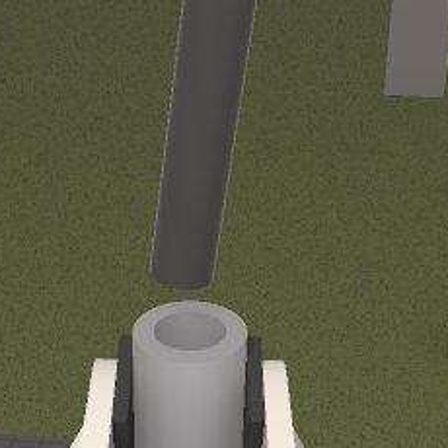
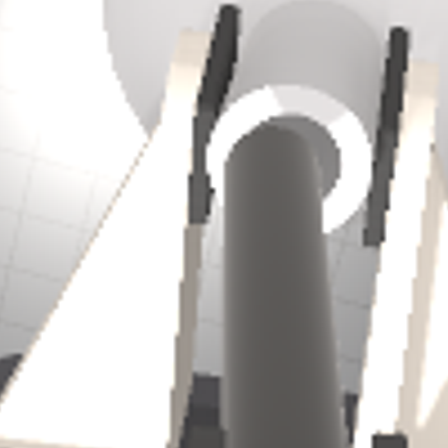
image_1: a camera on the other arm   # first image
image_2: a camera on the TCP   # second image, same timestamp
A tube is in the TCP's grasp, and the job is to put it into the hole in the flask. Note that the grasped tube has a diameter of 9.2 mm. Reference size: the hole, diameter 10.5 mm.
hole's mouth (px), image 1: (190, 330)
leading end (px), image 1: (181, 273)
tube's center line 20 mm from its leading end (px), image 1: (199, 143)
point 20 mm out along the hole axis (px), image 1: (191, 203)
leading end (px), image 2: (271, 170)
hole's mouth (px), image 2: (289, 162)
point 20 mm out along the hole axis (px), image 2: (270, 239)
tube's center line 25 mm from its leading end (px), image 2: (276, 281)
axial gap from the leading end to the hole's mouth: 8.2 mm
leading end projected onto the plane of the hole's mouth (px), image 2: (279, 141)
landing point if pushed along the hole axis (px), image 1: (181, 322)
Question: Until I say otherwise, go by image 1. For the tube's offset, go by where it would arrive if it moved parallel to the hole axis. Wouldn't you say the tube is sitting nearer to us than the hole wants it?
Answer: No
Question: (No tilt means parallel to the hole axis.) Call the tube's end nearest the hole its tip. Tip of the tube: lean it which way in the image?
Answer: Right
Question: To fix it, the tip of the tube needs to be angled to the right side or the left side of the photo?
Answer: It needs to be angled to the right side.
